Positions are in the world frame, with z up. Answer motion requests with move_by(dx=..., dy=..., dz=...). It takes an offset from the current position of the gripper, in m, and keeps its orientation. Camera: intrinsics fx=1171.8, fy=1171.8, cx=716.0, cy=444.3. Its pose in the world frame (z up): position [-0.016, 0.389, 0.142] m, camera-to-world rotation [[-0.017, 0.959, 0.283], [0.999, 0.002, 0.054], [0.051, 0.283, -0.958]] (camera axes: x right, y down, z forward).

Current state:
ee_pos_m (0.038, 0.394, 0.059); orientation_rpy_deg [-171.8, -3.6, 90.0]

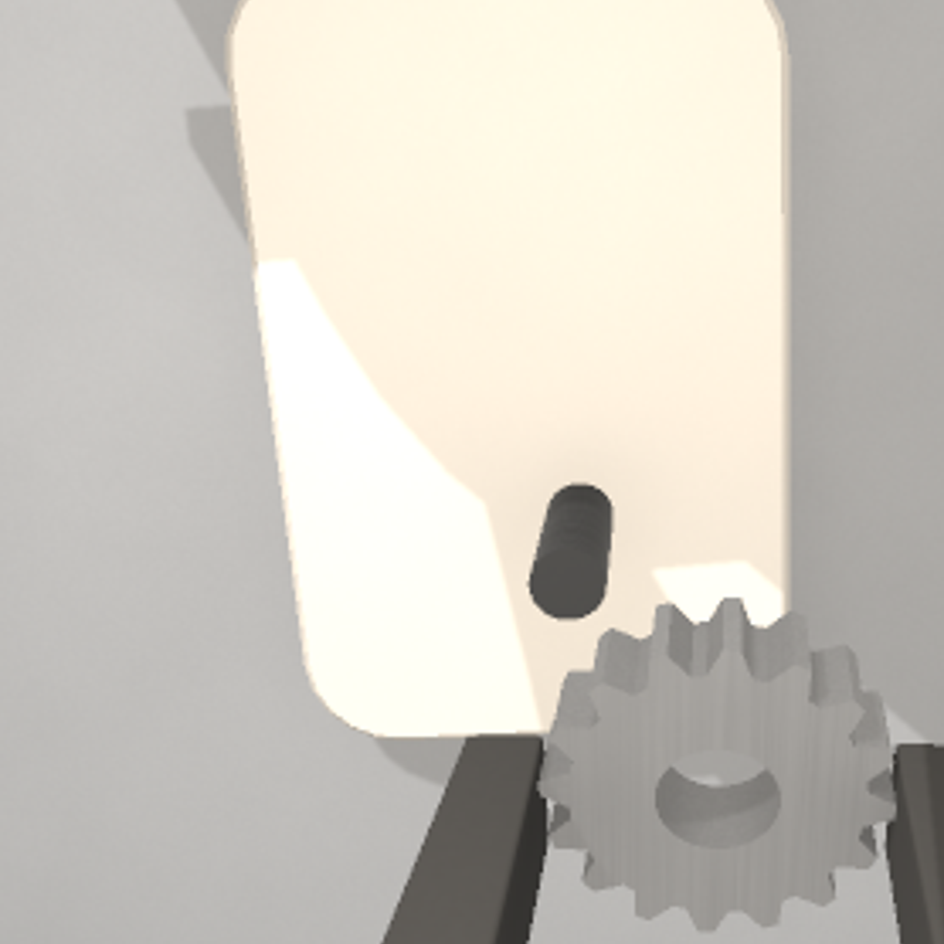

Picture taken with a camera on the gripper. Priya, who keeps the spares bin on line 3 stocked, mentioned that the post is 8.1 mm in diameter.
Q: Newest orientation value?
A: [-171.8, -3.6, 90.0]
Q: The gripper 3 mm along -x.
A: move_by(dx=-0.003, dy=0.000, dz=0.000)
